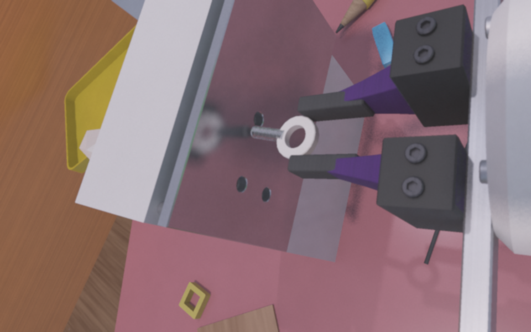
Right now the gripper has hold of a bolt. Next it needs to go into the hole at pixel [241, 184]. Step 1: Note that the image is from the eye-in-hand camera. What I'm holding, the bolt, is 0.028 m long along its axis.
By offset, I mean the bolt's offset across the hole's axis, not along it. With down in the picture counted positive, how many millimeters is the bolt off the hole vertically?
-20.7 mm
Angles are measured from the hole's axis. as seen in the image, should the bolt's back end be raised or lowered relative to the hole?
it should be raised.
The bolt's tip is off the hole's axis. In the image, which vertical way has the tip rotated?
Up
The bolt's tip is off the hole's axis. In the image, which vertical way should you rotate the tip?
Down
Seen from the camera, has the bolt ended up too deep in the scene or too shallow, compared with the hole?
Too deep
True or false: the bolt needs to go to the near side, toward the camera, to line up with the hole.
True
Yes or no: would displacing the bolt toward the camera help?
Yes
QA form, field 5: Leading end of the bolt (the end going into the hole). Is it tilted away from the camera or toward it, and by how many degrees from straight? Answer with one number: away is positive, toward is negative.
5°
